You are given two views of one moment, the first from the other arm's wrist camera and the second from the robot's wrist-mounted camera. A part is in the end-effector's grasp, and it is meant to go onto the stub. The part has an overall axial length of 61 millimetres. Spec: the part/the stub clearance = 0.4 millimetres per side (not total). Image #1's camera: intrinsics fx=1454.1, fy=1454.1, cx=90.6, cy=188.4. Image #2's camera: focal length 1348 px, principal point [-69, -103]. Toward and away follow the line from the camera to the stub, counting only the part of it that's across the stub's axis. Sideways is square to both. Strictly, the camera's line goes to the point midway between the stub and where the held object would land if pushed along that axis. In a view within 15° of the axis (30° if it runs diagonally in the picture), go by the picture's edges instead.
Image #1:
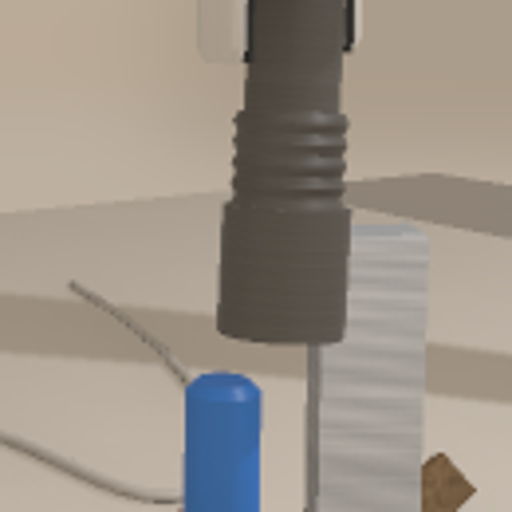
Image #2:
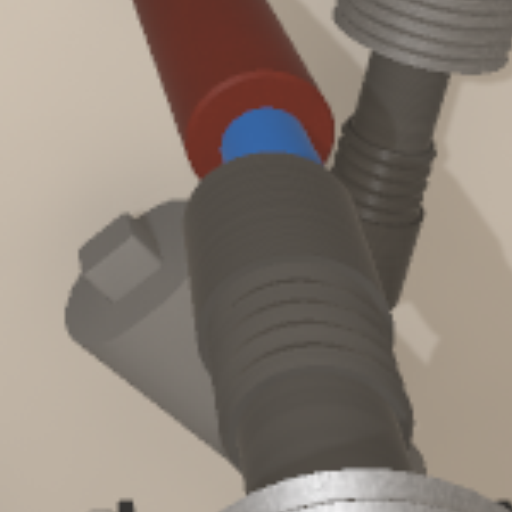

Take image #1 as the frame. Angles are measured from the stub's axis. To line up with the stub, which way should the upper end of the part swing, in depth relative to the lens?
Toward the lens
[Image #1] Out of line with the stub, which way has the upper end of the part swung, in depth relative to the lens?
Away from the lens
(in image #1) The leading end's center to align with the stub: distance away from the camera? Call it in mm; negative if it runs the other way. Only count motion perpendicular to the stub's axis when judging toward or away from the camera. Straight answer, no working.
-2.4
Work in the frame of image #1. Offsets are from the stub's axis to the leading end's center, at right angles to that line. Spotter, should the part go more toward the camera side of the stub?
Yes
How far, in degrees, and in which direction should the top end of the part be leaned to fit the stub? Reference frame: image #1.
2° to the left
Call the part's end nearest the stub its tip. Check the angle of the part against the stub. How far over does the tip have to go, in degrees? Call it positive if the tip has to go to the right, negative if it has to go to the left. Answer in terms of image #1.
+2°
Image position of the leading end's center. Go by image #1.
[280, 335]
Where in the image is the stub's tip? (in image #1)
[222, 380]
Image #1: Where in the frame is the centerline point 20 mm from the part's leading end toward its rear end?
[287, 188]
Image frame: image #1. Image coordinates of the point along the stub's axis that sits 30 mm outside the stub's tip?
[225, 161]
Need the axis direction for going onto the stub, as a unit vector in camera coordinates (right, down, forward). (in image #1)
[0.00, 0.99, 0.15]
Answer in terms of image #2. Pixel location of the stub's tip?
[306, 238]
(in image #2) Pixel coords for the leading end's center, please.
[268, 224]
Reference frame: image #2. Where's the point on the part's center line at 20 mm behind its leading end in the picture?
[298, 353]
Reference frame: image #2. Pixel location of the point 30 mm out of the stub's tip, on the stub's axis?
[397, 434]
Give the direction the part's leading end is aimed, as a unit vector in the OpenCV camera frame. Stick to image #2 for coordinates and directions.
[0.10, -0.34, 0.93]
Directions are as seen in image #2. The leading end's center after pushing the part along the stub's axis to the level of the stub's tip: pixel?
[255, 193]
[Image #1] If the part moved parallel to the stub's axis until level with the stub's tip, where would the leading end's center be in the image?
[279, 376]
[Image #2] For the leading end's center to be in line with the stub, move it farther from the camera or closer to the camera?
Farther
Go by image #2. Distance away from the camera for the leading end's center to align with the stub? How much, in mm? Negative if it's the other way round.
7.5
